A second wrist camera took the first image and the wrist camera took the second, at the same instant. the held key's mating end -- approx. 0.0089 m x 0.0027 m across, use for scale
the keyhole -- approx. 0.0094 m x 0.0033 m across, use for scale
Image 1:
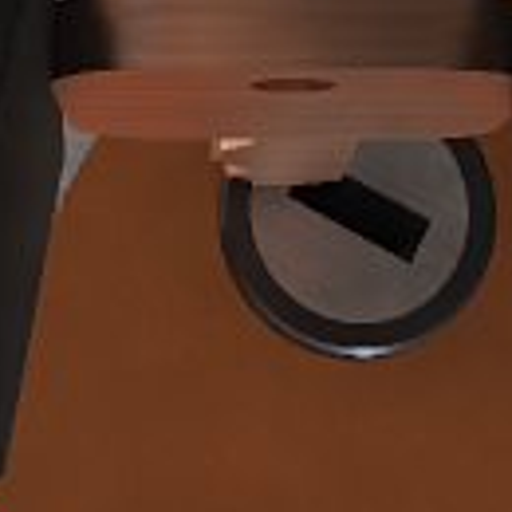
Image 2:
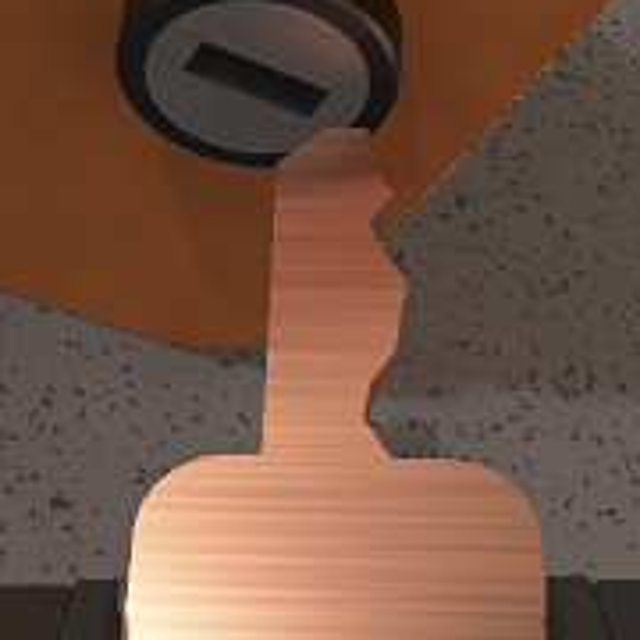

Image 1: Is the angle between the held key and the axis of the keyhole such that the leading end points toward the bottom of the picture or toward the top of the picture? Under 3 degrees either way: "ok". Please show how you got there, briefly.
Leading end at [271, 164]
30 mm back along its center line: [284, 92]
If it were straight, that would be at [303, 80]
The difference has a component of 12.1 px toward the bottom of the picture
At about 18.86 px/mm, that's 12.1 / 18.86 = 0.6 mm
Its back end leans asin(0.6 / 30) = 1° that way, so its leading end points toward the top of the picture
Answer: ok

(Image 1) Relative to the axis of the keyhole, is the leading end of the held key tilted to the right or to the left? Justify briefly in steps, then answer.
Leading end at [271, 164]
30 mm back along its center line: [284, 92]
If it were straight, that would be at [303, 80]
The difference has a component of 18.7 px to the left
At about 18.7 px/mm, that's 18.7 / 18.7 = 1.0 mm
Its back end leans asin(1.0 / 30) = 2° that way, so its leading end points to the right
Answer: right

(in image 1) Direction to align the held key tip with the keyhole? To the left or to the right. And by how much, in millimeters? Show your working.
Leading end at [271, 164], keyhole at [359, 208]
Gap along the axis ≈ 2.9 mm
Pushed straight in, it lands at [269, 170]
Its miss has a component of 89.5 px to the left
Scale that way ≈ 14.61 px/mm
Offset = 89.5 / 14.61 = 6.1 mm
Answer: 6.1 mm right

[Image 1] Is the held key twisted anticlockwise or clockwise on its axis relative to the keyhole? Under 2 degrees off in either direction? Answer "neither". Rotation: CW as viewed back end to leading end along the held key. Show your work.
Across its leading end, its midline runs from [251, 164] to [291, 164]
Matched to the keyhole, that would run from [254, 154] to [289, 174]
So it's rolled about 28° anticlockwise
Answer: anticlockwise

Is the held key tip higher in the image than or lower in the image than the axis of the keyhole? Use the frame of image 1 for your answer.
higher
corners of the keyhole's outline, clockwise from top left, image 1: [308, 153], [431, 220], [410, 264], [286, 196]
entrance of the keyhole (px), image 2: [256, 80]
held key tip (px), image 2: [346, 142]
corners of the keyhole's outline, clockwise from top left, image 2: [202, 40], [331, 91], [308, 119], [181, 70]
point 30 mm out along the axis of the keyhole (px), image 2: [215, 474]
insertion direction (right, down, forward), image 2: [0.07, -0.83, 0.55]
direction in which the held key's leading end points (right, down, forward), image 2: [0.04, -0.82, 0.57]
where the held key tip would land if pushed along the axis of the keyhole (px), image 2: [349, 108]

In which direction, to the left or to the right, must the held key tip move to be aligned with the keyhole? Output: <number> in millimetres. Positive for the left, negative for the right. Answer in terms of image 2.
6.3
